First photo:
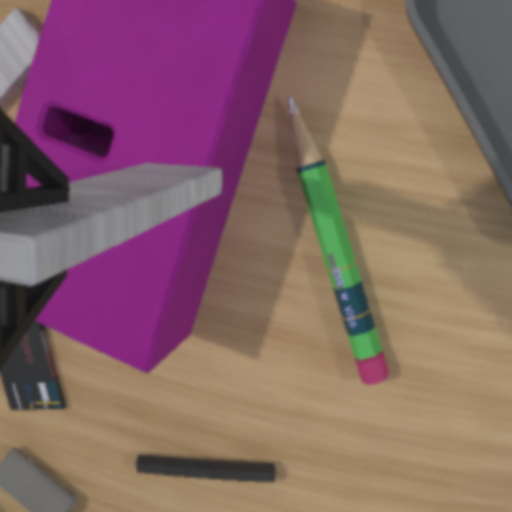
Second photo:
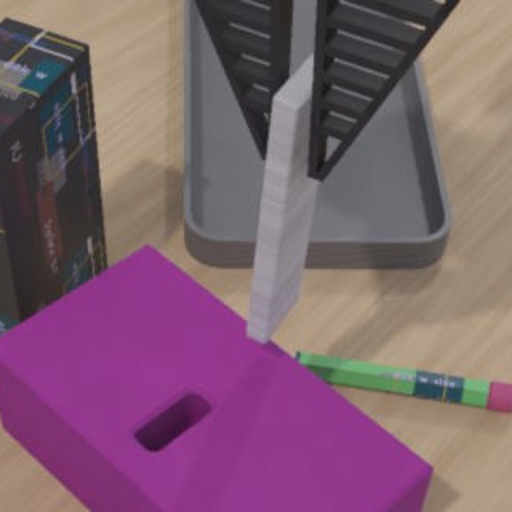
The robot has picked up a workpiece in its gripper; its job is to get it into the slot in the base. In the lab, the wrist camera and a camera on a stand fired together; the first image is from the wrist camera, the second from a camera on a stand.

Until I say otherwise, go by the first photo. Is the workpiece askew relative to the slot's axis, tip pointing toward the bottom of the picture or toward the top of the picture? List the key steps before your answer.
Tip at (182, 178)
50 mm back along its center line: (88, 211)
If it were straight, that would be at (91, 198)
The difference has a component of 13.2 px toward the bottom of the picture
At about 5.55 px/mm, that's 13.2 / 5.55 = 2.4 mm
Its rear end leans asin(2.4 / 50) = 3° that way, so its tip points toward the top of the picture
Answer: Up
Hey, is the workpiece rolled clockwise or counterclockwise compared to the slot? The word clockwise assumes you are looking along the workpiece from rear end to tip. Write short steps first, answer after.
Across its tip, its midline runs from (182, 188) to (182, 168)
Matched to the slot, that would run from (180, 187) to (185, 168)
So it's rolled about 16° counterclockwise
Answer: Counterclockwise
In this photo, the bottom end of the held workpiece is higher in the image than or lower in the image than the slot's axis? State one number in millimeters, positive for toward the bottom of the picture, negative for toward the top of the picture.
15.1
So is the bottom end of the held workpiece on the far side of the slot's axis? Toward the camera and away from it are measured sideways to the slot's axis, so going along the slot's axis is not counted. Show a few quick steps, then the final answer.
The first photo: tip at (182, 178), slot at (74, 131)
The second photo: tip at (272, 317), slot at (173, 418)
Let g be the gap along the axis, d the offset away from the first photo's camera, and s the offset downward in the first photo
s ≈ 15.1 mm
In the first photo it looks -26.7 mm out along the axis: 0.48 g + 0.87 d - 0.07 s = -26.7
In the second photo it looks 28.1 mm out along the axis: 0.6 g - 0.73 d - 0.34 s = 28.1
Solving: g = 11.7 mm, d = -35.9 mm
Answer: No
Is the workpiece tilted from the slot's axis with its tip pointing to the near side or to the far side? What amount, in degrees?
Near side, 1 degree
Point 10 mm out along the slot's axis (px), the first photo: (57, 131)
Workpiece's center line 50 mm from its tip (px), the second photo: (290, 189)
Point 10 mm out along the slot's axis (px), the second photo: (173, 396)
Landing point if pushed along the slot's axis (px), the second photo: (270, 344)
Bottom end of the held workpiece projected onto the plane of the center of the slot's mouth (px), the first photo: (197, 174)
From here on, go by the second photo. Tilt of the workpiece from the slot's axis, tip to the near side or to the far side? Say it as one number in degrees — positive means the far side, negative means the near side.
2
